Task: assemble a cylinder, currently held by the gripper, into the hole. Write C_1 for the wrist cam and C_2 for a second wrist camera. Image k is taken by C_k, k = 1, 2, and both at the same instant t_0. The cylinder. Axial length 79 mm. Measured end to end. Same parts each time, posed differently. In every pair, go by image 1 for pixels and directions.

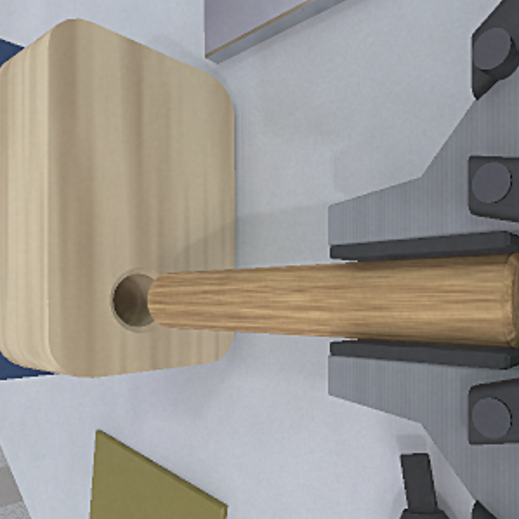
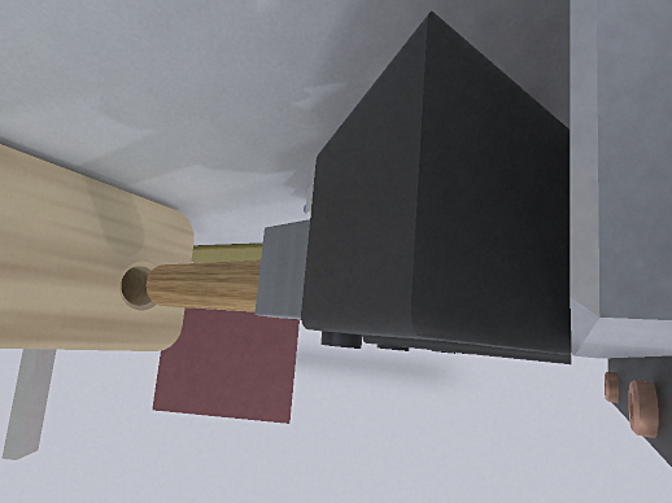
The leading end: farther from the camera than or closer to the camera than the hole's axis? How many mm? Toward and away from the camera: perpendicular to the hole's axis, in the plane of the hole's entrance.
0.2 mm farther

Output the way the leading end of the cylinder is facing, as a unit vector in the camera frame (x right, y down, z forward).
[-0.80, 0.00, 0.60]

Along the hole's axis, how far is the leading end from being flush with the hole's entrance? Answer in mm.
11.2 mm

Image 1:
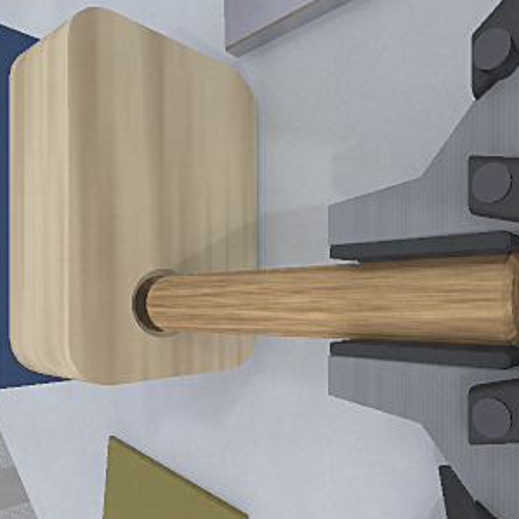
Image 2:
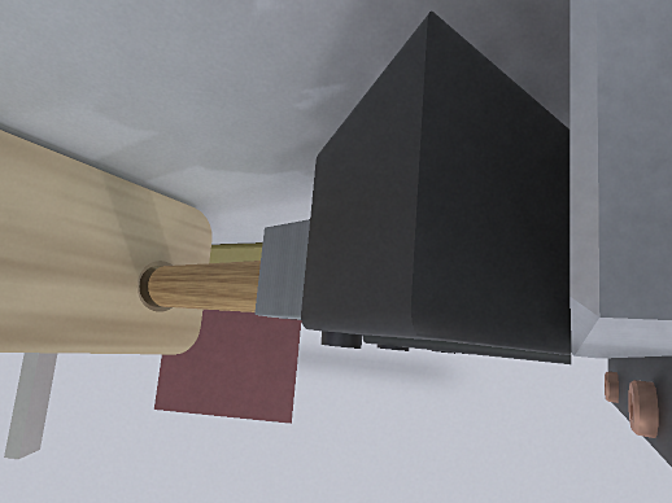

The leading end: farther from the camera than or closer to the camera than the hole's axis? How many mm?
0.0 mm

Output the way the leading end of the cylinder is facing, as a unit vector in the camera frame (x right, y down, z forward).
[-0.80, 0.01, 0.59]

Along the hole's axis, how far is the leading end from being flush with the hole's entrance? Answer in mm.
2.1 mm
